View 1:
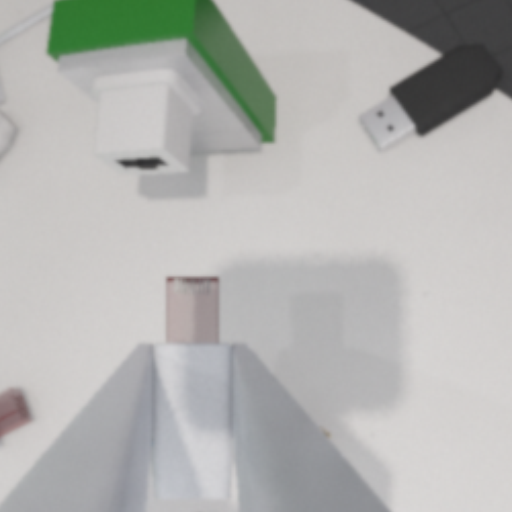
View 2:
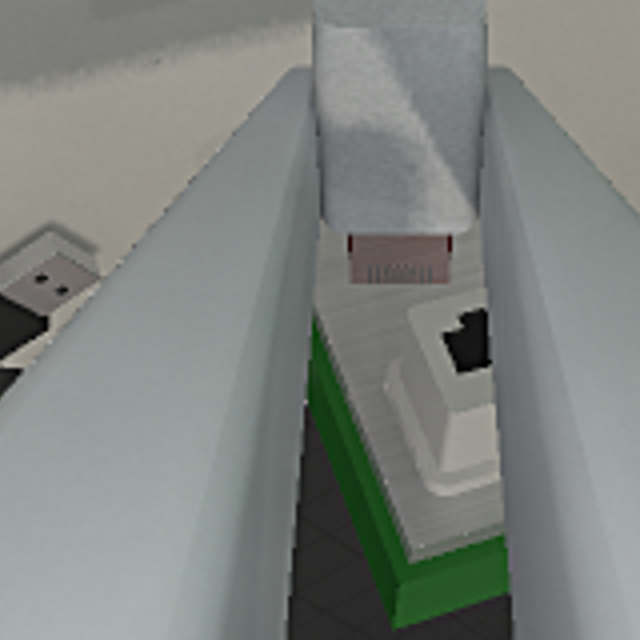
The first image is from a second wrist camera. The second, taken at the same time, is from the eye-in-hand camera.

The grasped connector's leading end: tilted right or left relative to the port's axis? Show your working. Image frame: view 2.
Leading end at (399, 262)
30 mm back along its center line: (399, 99)
If it were straight, that would be at (417, 93)
The difference has a component of 16.4 px left
At about 9.61 px/mm, that's 16.4 / 9.61 = 1.7 mm
Its tail end leans asin(1.7 / 30) = 3° that way, so its leading end points right
Answer: Right
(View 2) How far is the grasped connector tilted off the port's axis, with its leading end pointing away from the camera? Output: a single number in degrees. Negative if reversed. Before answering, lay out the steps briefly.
If it were straight, the grasped connector would be seen about 36° from end-on
It's seen about 34° from end-on
Its tail end leans 36 - 34 = 2° toward the camera, so its leading end points away from the camera
Answer: 2
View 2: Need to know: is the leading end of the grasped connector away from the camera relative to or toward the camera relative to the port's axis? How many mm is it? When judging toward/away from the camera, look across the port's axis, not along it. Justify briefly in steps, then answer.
View 2: leading end at (399, 262), port at (489, 343)
View 1: leading end at (192, 279), port at (141, 162)
Let g be the gap along the axis, d the offset away from view 2's camera, and s the offset to the right in view 2
s ≈ -12.7 mm
In view 2 it looks 7.2 mm out along the axis: 0.55 g + 0.83 d + 0.04 s = 7.2
In view 1 it looks 24.9 mm out along the axis: 0.95 g + 0.31 d - 0.02 s = 24.9
Solving: g = 29.2 mm, d = -10.1 mm
Answer: 10.1 mm toward
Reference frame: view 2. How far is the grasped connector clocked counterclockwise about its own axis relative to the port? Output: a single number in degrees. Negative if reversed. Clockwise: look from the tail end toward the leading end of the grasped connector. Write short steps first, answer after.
Across its leading end, its midline runs from (351, 262) to (448, 262)
Matched to the port, that would run from (353, 276) to (445, 248)
So it's rolled about 20° clockwise
Answer: -20
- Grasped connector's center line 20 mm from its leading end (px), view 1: (192, 368)
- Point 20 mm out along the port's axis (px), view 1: (135, 243)
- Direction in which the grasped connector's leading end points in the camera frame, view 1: [0.00, -1.00, 0.08]
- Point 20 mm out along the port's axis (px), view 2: (506, 256)
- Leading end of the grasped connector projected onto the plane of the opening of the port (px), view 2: (386, 391)
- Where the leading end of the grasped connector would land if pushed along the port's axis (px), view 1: (200, 154)
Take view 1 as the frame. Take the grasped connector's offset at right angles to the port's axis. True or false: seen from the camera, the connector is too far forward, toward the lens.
True
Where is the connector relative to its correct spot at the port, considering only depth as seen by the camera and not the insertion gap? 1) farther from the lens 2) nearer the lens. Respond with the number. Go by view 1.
2
